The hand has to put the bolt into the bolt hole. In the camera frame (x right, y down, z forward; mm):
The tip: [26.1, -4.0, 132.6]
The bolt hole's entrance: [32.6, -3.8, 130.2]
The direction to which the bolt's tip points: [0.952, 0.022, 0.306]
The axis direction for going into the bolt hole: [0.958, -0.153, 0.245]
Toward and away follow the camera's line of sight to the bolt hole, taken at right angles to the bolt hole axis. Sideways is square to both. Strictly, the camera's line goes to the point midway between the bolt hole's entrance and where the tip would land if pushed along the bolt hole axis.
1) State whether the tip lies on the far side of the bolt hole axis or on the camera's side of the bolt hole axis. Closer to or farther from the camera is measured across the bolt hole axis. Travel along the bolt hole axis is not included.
Far side

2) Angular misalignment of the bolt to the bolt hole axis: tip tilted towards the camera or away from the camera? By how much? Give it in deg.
4.0° away

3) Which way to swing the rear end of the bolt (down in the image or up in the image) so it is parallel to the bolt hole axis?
Down

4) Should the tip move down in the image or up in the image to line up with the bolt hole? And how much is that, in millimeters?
1.3 mm down
